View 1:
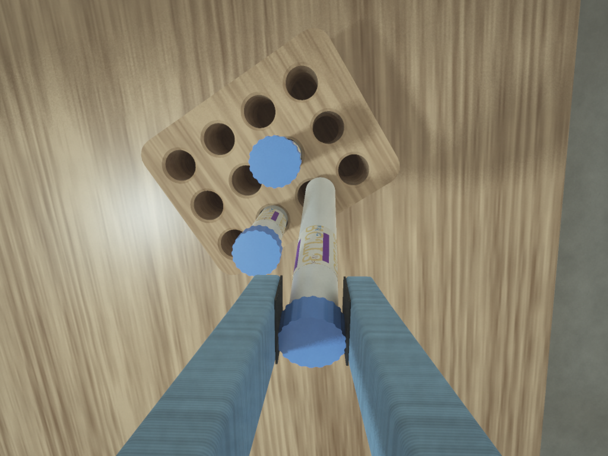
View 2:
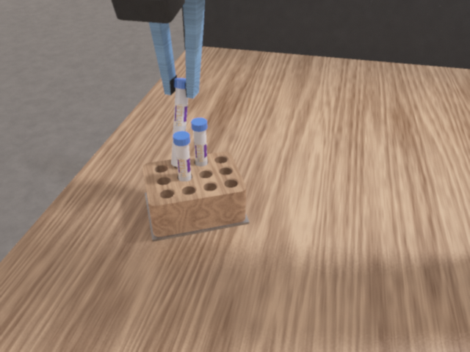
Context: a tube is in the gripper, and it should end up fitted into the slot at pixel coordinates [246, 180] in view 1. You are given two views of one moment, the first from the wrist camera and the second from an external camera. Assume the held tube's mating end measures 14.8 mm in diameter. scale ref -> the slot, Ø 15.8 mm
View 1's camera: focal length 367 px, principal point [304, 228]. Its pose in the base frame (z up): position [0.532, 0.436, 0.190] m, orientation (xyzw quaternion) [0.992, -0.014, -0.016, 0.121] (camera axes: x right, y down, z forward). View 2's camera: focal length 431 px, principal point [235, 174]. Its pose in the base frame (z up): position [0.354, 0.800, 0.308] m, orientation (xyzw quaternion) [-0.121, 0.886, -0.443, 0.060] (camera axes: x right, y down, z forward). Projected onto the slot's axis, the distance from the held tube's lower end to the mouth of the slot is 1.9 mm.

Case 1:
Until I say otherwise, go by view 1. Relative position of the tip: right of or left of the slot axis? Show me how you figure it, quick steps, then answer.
Tip at [320, 190], slot at [246, 180]
Gap along the axis ≈ 1.9 mm
Pushed straight in, it lands at [320, 189]
Its miss has a component of 73.8 px right
Scale that way ≈ 1.94 px/mm
Offset = 73.8 / 1.94 = 38.0 mm
So: Right
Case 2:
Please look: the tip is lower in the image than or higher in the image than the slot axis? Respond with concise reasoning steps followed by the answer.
Tip at [320, 190], slot at [246, 180]
Gap along the axis ≈ 1.9 mm
Pushed straight in, it lands at [320, 189]
Its miss has a component of 8.6 px down in the image
Scale that way ≈ 1.94 px/mm
Offset = 8.6 / 1.94 = 4.4 mm
So: Lower
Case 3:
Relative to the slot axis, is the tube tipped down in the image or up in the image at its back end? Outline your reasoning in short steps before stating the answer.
Tip at [320, 190]
50 mm back along its center line: [317, 240]
If it were straight, that would be at [322, 208]
The difference has a component of 33.1 px down in the image
At about 2.54 px/mm, that's 33.1 / 2.54 = 13.0 mm
Its back end leans asin(13.0 / 50) = 15° that way, so its tip points up in the image
So: Down
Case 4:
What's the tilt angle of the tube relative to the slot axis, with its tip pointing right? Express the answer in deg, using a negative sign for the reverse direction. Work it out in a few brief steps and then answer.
Tip at [320, 190]
50 mm back along its center line: [317, 240]
If it were straight, that would be at [322, 208]
The difference has a component of 4.6 px left
At about 2.61 px/mm, that's 4.6 / 2.61 = 1.8 mm
Its back end leans asin(1.8 / 50) = 2° that way, so its tip points right
So: 2
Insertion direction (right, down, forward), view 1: [0.03, -0.24, 0.97]
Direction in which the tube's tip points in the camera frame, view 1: [0.06, -0.48, 0.87]
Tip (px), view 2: [177, 164]
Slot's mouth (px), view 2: [205, 173]
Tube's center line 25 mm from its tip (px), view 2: [178, 145]
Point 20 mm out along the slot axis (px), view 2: [204, 159]
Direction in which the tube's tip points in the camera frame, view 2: [-0.11, 0.91, 0.39]
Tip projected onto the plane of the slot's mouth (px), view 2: [177, 165]
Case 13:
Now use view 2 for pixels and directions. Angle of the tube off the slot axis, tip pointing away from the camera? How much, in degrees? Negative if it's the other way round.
-13
